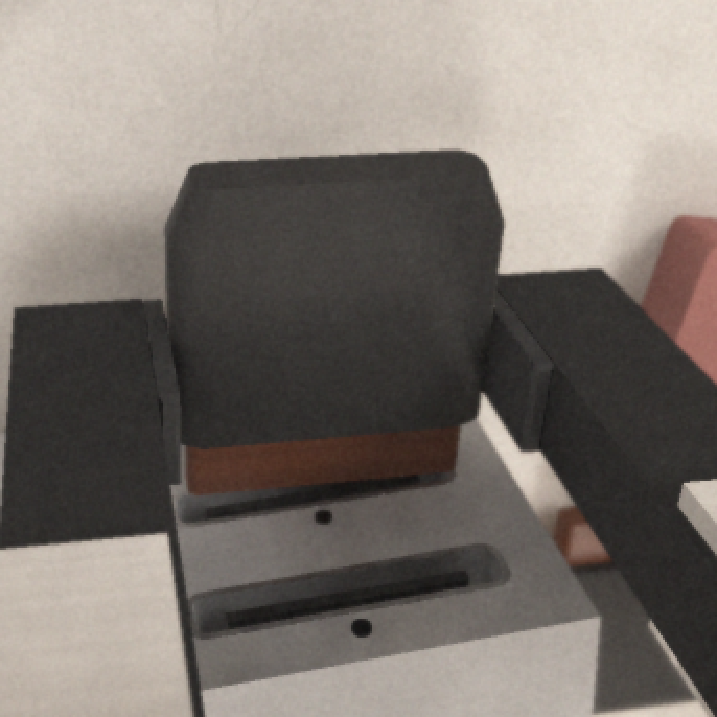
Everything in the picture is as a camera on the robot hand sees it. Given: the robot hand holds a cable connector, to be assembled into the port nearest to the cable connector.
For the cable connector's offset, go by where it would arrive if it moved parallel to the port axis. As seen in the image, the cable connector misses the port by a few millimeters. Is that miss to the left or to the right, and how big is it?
To the right, 1.0 mm
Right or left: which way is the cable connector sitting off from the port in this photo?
right
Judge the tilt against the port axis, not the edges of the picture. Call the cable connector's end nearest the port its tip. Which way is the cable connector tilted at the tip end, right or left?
Left
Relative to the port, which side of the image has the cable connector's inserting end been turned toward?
Left
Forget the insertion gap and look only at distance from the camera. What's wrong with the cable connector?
Too far from the camera.
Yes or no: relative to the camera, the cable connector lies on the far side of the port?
Yes
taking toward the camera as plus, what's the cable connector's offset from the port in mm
-0.7 mm
